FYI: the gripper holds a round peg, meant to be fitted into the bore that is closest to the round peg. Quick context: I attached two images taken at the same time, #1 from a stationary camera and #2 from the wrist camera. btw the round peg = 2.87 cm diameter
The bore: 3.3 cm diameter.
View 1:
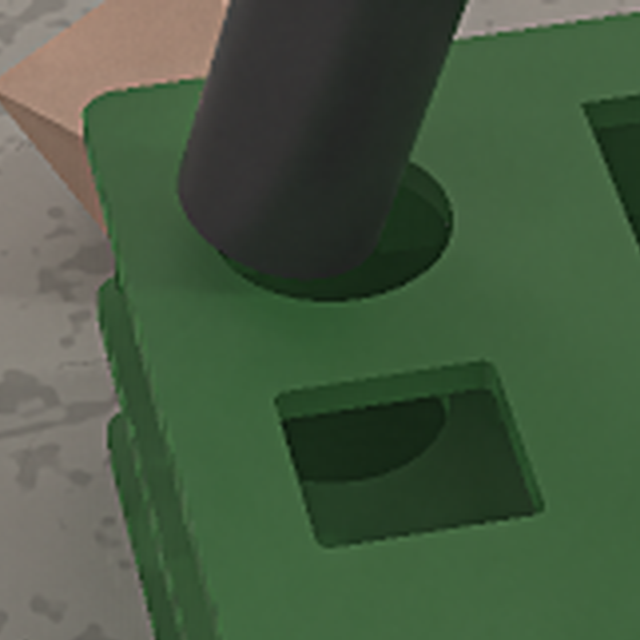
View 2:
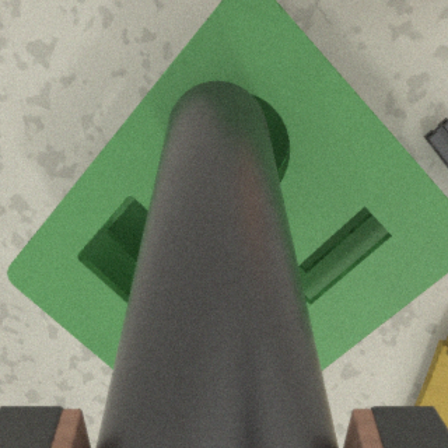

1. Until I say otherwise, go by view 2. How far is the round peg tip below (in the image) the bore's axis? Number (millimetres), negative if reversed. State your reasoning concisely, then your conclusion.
Leading end at (217, 134), bore at (234, 152)
Gap along the axis ≈ 4.1 mm
Pushed straight in, it lands at (218, 133)
Its miss has a component of 18.8 px toward the top of the picture
Scale that way ≈ 3.59 px/mm
Offset = 18.8 / 3.59 = 5.2 mm
=> -5.2

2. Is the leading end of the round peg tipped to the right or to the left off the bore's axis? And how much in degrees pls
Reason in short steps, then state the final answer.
Leading end at (217, 134)
50 mm back along its center line: (217, 216)
If it were straight, that would be at (188, 155)
The difference has a component of 26.5 px to the right
At about 4.81 px/mm, that's 26.5 / 4.81 = 5.5 mm
Its rear end leans asin(5.5 / 50) = 6° that way, so its leading end points to the left
=> left, 6°

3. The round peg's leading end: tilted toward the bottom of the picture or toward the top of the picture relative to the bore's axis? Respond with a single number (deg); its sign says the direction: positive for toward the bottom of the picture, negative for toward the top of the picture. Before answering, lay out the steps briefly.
Leading end at (217, 134)
50 mm back along its center line: (217, 216)
If it were straight, that would be at (188, 155)
The difference has a component of 62.0 px toward the bottom of the picture
At about 4.96 px/mm, that's 62.0 / 4.96 = 12.5 mm
Its rear end leans asin(12.5 / 50) = 14° that way, so its leading end points toward the top of the picture
=> -14
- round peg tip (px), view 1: (280, 202)
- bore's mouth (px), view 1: (332, 221)
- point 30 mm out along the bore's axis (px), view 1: (330, 34)
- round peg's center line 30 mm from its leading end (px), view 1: (338, 27)
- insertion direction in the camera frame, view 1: [0.04, 0.59, 0.81]
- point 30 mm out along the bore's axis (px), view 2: (224, 166)
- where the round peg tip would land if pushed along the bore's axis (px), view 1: (280, 226)

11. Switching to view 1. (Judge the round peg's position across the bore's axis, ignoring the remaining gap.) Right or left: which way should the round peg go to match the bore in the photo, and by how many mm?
Right, 7.0 mm

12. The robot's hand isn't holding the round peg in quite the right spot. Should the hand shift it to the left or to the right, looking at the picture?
It should shift it to the right.
